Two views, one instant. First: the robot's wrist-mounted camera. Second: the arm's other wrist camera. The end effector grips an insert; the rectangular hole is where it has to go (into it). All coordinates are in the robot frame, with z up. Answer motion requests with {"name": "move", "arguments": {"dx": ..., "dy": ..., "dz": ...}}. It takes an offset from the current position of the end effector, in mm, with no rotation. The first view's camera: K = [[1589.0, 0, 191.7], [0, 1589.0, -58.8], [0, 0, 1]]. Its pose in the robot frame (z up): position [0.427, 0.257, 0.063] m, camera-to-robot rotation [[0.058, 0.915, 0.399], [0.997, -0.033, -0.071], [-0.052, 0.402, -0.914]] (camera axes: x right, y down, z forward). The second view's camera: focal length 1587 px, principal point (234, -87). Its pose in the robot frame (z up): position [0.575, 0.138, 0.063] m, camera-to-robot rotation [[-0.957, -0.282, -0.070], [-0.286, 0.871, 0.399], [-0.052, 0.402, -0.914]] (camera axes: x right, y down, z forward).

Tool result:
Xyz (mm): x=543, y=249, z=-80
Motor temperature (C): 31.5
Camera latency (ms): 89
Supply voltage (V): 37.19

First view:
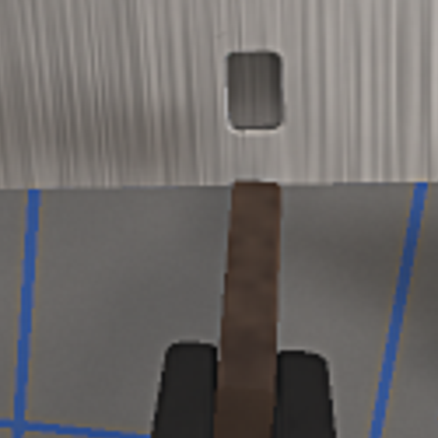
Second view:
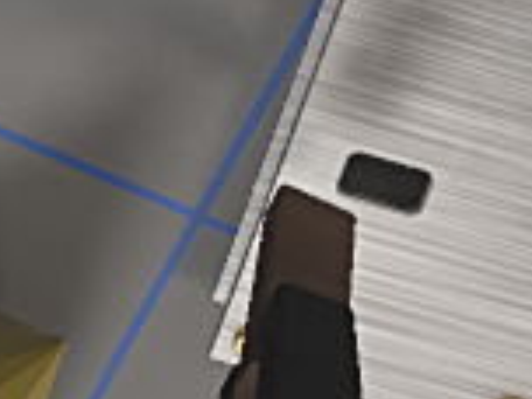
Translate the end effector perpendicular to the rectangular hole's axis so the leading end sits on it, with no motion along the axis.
{"name": "move", "arguments": {"dx": -11, "dy": 0, "dz": 0}}
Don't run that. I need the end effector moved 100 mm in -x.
{"name": "move", "arguments": {"dx": -100, "dy": 0, "dz": 0}}
